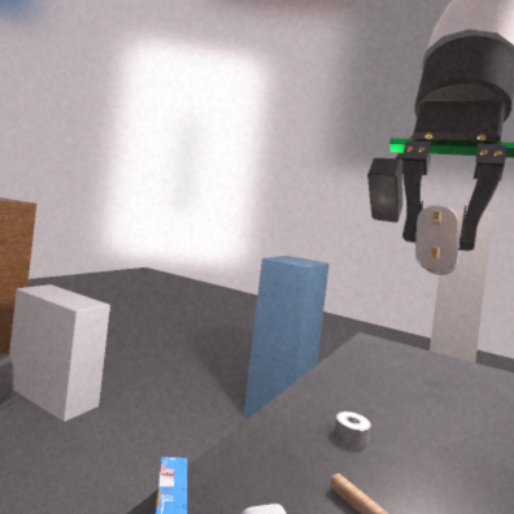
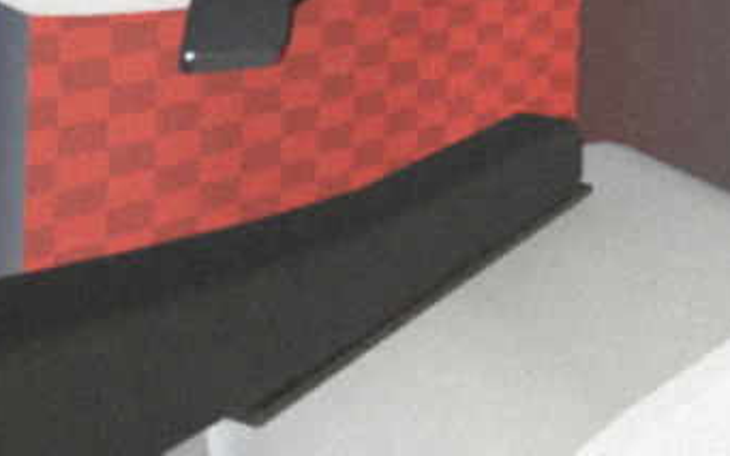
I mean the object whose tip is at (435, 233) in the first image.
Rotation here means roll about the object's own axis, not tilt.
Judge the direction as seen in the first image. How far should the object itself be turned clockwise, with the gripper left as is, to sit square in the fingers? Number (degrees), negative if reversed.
5
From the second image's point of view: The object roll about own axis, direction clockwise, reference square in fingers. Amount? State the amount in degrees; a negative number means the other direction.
5
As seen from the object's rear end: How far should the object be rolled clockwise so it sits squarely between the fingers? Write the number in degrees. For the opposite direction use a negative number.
-5
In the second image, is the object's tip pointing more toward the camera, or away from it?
Away
